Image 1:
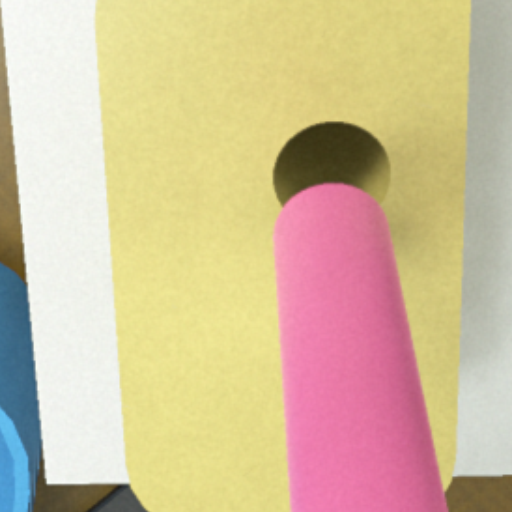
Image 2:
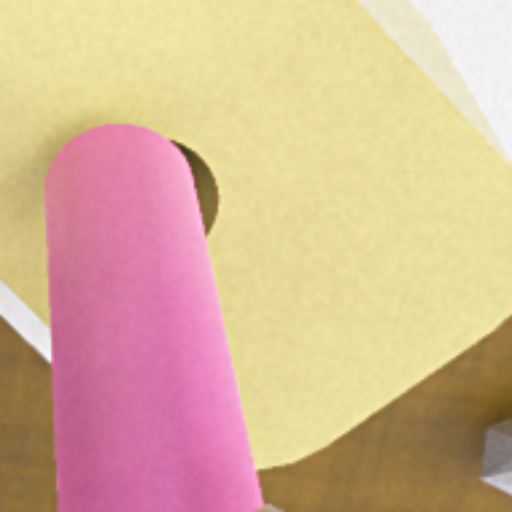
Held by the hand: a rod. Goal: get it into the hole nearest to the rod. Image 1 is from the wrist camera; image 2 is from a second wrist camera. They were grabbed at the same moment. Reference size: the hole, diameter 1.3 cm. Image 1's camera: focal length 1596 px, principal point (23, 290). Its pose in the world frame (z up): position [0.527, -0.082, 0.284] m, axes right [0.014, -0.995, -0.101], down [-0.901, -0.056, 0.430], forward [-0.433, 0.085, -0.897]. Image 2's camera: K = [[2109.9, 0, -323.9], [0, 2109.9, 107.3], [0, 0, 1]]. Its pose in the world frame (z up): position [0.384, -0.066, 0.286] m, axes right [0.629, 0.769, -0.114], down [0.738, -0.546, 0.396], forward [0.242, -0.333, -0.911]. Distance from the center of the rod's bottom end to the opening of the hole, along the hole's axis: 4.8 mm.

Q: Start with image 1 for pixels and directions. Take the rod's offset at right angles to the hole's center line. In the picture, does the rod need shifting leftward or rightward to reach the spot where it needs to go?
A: It needs shifting rightward.
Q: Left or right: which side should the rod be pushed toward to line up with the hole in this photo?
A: right
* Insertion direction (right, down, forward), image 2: [0.11, -0.40, 0.91]
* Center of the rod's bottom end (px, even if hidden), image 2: (117, 187)
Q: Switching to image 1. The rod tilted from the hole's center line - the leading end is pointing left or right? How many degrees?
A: 1° right
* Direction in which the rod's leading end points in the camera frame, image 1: [0.11, -0.48, 0.87]
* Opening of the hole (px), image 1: (331, 176)
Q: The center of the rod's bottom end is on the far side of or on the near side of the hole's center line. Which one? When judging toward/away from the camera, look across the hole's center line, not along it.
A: Far side
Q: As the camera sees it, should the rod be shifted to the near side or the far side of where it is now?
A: the near side
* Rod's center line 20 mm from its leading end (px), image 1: (342, 321)
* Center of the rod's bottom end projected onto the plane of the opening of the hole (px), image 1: (327, 214)
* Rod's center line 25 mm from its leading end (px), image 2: (134, 315)
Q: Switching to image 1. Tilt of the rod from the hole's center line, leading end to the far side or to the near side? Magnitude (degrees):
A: 3° to the near side
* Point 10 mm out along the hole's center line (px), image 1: (338, 210)
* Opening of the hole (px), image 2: (144, 202)
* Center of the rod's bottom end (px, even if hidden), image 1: (330, 231)
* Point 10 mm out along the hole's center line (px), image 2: (154, 254)
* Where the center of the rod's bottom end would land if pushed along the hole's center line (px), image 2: (113, 163)
